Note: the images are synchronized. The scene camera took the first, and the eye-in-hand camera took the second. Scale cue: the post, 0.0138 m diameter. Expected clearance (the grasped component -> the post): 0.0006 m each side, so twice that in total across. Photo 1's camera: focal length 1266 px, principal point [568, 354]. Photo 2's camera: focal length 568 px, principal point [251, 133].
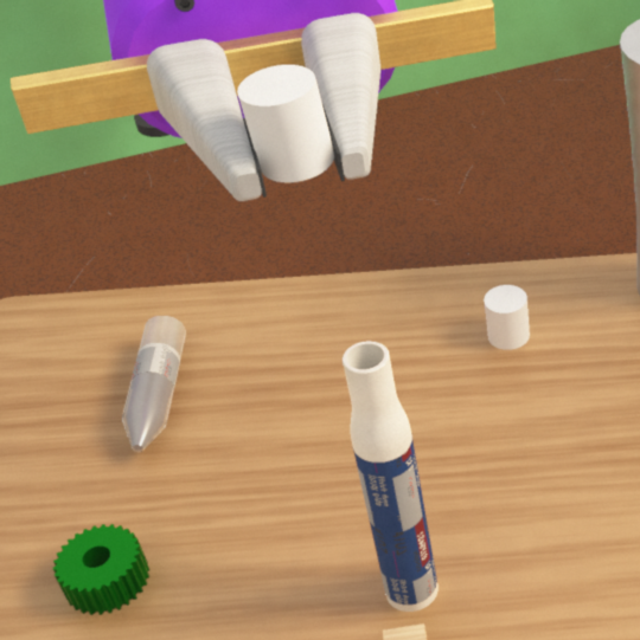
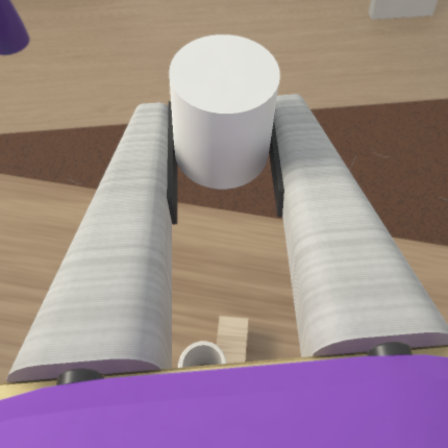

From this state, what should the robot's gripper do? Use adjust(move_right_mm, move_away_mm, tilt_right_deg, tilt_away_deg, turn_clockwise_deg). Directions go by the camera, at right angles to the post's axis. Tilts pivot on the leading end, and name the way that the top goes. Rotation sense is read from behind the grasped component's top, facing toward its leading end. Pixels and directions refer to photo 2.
adjust(-8.6, -13.3, -2, 2, 0)
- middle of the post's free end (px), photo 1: [365, 356]
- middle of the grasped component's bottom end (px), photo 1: [297, 161]
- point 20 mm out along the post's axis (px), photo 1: [355, 306]
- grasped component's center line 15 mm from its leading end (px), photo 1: [283, 109]
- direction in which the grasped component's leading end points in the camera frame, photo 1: [0.09, 0.73, 0.68]
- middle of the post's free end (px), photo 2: [202, 364]
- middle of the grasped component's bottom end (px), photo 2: [221, 150]
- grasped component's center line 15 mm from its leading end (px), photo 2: [223, 98]
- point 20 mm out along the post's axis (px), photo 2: [198, 339]
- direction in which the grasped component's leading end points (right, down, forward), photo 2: [-0.06, 0.63, 0.78]
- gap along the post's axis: 80.8 mm
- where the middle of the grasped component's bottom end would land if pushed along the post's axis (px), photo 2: [227, 316]
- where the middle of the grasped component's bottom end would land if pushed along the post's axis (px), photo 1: [348, 393]
